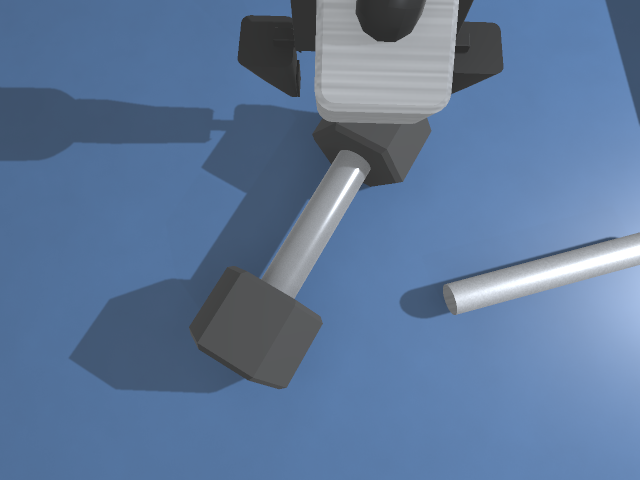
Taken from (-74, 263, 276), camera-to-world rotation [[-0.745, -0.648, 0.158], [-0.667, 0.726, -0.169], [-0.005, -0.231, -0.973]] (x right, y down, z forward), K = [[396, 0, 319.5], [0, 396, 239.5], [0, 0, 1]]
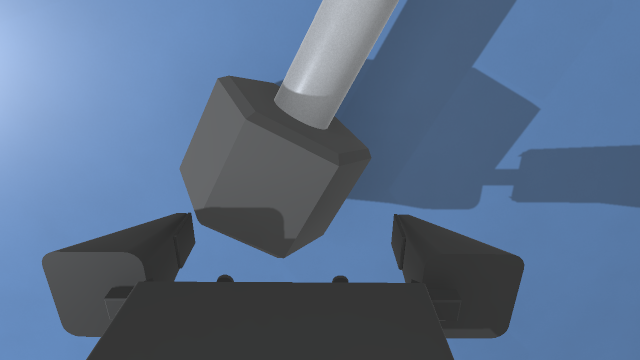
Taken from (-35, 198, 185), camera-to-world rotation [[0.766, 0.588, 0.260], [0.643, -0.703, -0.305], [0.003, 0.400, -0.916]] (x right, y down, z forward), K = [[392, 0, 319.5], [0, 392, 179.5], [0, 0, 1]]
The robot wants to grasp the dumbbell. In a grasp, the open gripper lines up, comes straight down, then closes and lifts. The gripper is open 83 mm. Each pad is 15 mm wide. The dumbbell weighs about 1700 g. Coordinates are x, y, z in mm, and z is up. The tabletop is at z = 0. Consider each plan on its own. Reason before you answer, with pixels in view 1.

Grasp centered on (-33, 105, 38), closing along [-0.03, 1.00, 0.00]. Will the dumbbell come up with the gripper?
Open fingertips: (395, 154) and (469, 69)
Their height above the table: 38 mm
Way in: a finger hits the dumbbell at (395, 134).
Answer: No.

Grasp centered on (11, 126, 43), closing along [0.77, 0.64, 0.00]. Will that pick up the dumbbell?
Open fingertips: (300, 87) and (424, 91)
Their height above the table: 43 mm
Way in: clear.
The fingers overlap it by 18 mm from their tips.
They meet a corner or a slope.
That's too steep for friction to hold.
Answer: No.
